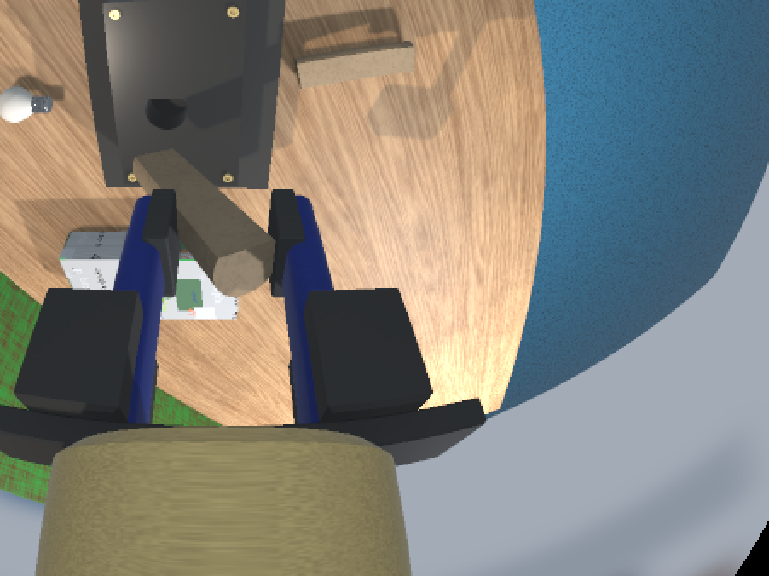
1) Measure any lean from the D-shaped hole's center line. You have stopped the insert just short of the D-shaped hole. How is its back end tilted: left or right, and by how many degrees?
Right, 23°
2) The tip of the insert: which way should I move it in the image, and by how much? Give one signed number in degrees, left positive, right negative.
-23°
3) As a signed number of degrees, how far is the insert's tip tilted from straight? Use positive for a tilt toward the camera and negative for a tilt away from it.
-18°
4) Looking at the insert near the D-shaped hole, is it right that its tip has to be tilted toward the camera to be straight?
Yes
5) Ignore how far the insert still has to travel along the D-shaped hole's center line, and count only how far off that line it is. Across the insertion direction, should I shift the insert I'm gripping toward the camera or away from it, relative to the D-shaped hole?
I should shift it toward the camera.
